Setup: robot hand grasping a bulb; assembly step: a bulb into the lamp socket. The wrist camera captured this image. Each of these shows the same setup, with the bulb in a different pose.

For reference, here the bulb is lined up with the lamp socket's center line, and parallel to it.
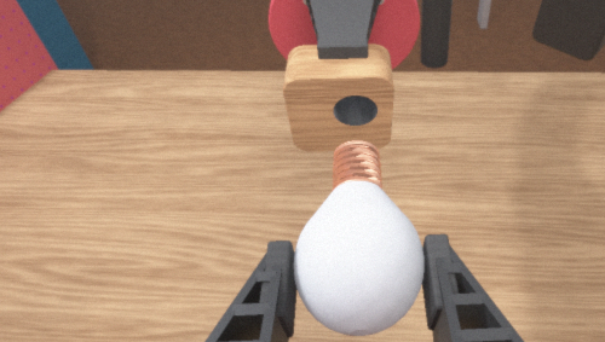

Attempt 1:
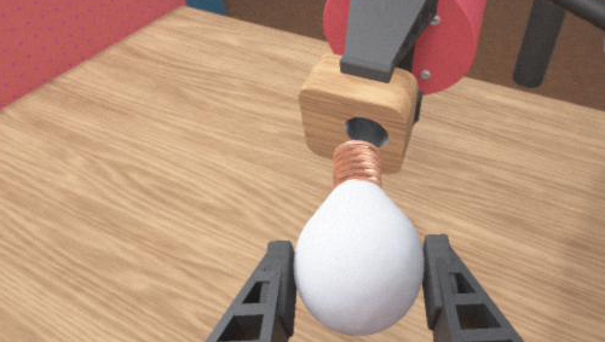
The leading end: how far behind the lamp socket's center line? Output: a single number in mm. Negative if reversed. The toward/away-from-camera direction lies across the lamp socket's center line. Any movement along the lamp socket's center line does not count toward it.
-1.8
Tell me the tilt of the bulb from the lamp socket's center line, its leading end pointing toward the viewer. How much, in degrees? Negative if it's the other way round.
-7
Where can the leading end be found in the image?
[356, 154]
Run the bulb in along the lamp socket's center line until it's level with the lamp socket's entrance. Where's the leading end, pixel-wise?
[366, 129]
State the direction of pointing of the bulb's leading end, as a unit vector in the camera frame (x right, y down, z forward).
[-0.05, -0.71, 0.70]

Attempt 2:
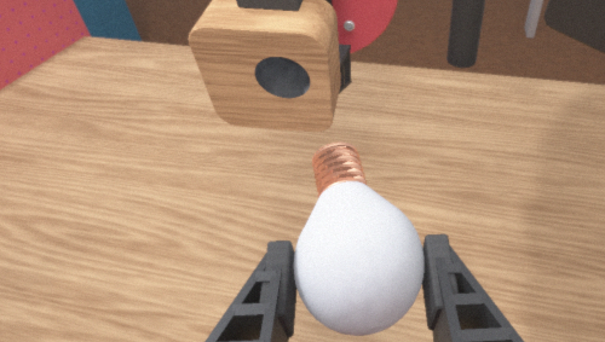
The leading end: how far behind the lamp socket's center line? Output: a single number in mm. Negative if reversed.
+25.3
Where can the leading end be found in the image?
[335, 156]
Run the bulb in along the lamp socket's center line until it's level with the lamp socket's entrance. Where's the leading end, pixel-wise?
[337, 143]
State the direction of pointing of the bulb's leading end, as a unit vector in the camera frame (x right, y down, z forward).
[-0.25, -0.69, 0.68]

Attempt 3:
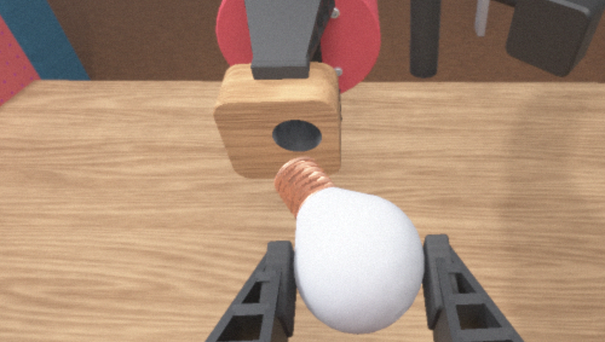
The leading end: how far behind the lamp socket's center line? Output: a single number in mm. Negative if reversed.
+6.5
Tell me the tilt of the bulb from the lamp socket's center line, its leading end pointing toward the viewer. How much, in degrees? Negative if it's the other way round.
-10
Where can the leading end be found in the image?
[295, 173]
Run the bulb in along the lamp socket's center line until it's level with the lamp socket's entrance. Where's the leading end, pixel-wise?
[298, 148]
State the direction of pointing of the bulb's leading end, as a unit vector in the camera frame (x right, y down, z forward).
[-0.60, -0.54, 0.60]

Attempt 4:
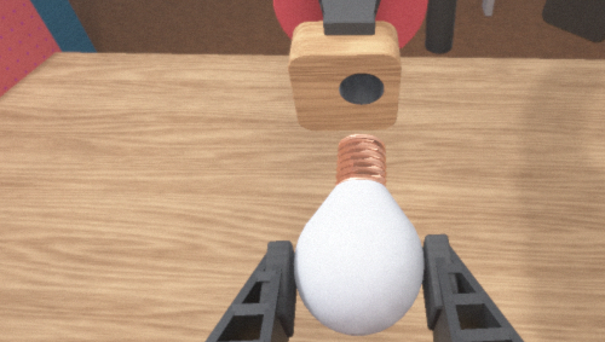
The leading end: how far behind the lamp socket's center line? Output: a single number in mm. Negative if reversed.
+2.3
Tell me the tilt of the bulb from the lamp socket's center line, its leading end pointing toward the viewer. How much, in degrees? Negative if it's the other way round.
+6
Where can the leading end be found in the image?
[361, 145]
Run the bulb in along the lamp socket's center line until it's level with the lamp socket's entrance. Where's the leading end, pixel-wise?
[360, 93]
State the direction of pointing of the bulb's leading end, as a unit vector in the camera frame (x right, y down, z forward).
[0.00, -0.80, 0.60]
